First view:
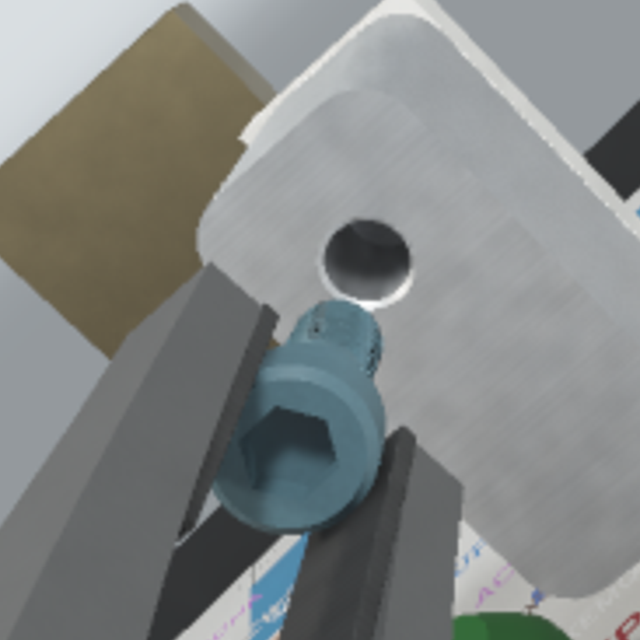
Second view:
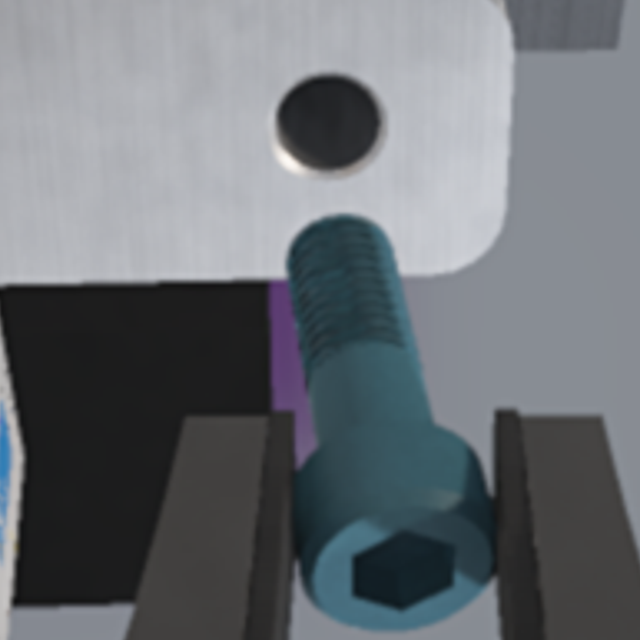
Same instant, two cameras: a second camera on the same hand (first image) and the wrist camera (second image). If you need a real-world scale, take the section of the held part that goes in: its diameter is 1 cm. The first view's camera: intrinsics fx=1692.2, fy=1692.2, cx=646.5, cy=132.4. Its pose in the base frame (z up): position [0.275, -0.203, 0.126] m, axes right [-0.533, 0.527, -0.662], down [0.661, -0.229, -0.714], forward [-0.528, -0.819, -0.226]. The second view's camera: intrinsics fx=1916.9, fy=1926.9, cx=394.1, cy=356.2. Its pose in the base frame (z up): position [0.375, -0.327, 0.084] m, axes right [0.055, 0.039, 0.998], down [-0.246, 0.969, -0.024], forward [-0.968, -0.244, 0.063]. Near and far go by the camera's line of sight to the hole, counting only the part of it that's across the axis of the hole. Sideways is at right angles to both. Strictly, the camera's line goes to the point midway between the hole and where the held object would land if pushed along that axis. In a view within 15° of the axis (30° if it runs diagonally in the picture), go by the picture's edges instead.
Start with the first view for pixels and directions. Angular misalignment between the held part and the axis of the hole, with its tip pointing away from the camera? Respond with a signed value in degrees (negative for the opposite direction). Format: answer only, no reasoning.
8
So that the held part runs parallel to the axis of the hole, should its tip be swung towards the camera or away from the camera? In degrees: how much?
8 deg towards
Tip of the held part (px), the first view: (338, 341)
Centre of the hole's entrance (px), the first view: (366, 263)
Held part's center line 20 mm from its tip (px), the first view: (315, 393)
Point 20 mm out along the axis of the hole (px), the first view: (344, 324)
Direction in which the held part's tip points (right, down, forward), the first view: [-0.07, -0.13, 0.99]
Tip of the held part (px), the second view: (339, 255)
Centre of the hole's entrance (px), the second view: (327, 127)
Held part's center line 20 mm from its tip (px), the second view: (369, 404)
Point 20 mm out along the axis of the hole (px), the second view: (335, 227)
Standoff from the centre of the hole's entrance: 25.0 mm
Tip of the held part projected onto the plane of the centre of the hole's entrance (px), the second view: (328, 127)
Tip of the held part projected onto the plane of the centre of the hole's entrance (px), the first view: (366, 262)
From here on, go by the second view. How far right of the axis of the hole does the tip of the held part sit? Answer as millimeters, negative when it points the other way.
0.1
